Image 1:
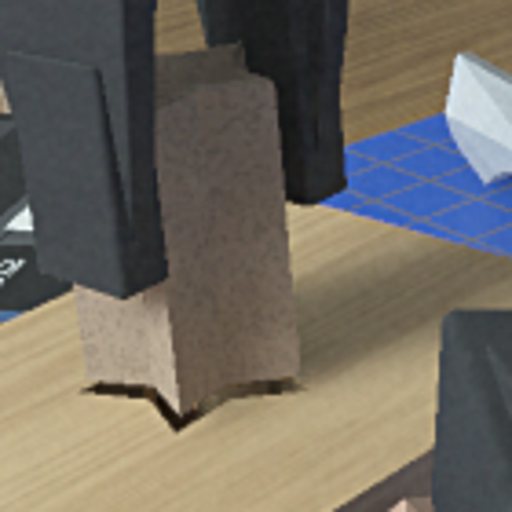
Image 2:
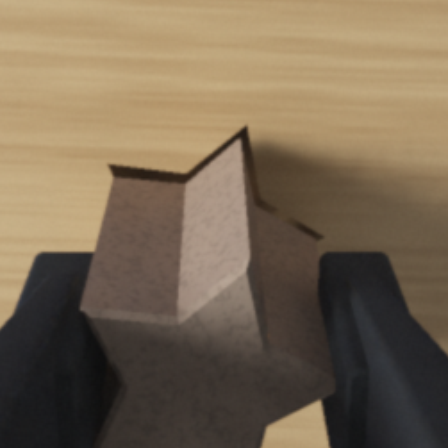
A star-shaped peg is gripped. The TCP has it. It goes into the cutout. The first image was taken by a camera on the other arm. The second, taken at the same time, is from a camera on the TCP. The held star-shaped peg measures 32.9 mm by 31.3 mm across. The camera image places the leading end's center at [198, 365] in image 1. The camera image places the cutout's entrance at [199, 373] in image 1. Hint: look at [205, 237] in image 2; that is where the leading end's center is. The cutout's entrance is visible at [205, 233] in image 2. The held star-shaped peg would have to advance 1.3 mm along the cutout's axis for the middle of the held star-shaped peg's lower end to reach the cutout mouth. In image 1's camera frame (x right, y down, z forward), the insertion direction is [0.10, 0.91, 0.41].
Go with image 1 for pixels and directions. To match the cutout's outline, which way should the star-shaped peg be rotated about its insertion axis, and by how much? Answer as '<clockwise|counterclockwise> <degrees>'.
clockwise 2
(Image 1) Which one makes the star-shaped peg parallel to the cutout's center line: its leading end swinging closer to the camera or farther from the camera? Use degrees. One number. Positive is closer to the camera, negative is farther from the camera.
0
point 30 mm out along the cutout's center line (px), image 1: [178, 193]
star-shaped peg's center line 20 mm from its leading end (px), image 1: [184, 246]
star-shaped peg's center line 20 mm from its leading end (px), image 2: [204, 290]
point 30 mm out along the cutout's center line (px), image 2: [203, 317]
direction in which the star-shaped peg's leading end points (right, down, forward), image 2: [0.00, -0.38, 0.93]
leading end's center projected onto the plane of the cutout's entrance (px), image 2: [205, 233]
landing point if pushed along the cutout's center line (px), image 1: [199, 373]
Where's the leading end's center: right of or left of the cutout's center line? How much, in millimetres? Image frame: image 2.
0.0 mm
